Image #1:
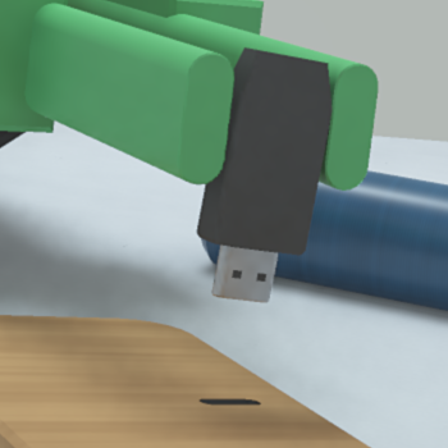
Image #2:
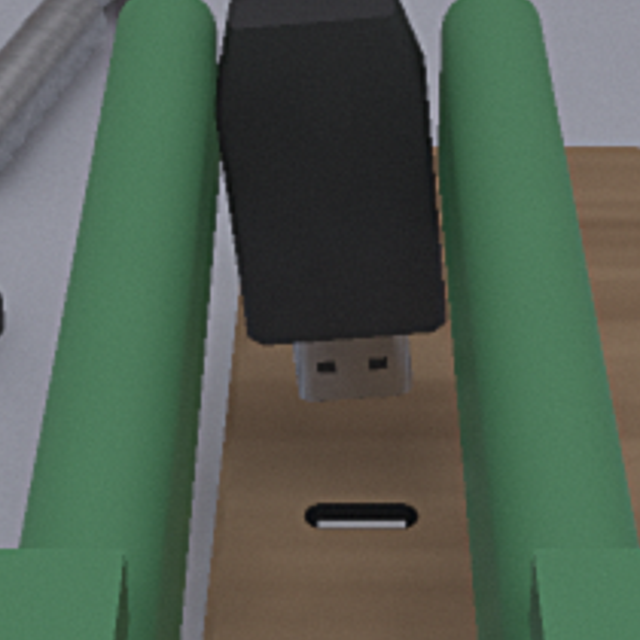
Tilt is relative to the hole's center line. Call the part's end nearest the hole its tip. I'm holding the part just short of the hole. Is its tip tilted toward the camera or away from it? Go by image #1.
Toward the camera.
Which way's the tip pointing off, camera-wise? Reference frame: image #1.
Toward the camera.
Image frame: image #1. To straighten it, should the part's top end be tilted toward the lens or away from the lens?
Toward the lens, 4 degrees.
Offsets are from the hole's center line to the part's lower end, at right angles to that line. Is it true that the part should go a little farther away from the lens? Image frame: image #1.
No
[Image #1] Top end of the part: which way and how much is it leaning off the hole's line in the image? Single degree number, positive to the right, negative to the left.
3°
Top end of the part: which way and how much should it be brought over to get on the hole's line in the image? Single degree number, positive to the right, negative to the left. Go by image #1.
-3°
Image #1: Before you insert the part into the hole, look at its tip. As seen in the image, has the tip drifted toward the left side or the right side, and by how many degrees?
The left side, 3 degrees
